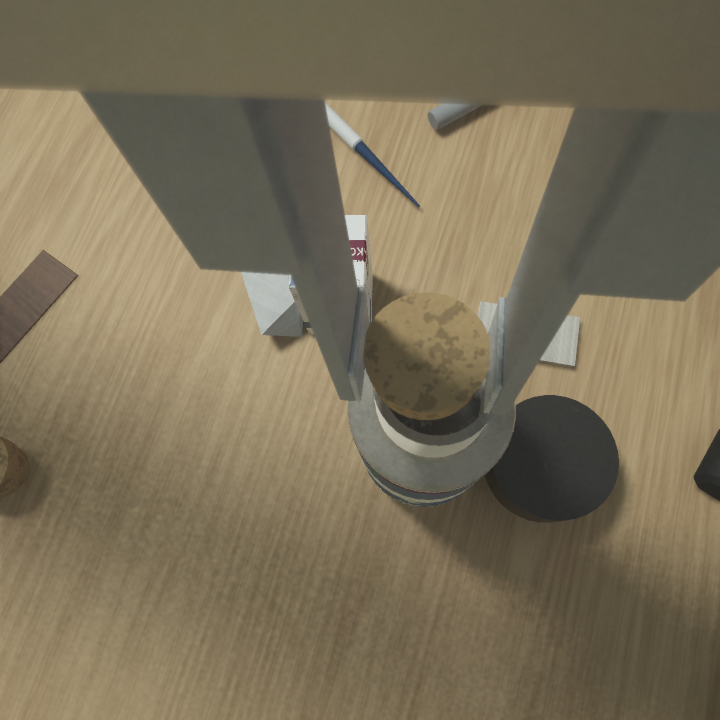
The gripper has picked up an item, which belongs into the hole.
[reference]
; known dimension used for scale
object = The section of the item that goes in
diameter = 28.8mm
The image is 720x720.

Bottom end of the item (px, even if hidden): (424, 378)
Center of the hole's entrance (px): (436, 382)
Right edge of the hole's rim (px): (489, 392)
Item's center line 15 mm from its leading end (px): (425, 360)
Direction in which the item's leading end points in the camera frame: [0.08, 0.33, 0.94]
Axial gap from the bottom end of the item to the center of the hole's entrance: 3 mm
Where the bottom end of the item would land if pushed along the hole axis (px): (423, 380)

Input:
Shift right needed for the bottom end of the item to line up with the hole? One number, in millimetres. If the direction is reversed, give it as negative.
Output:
3

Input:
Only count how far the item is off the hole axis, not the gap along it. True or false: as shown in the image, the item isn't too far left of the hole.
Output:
False

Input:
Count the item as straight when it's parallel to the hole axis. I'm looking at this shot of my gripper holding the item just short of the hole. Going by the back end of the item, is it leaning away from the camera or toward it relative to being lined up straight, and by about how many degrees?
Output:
Away from the camera, 2°
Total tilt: 3°
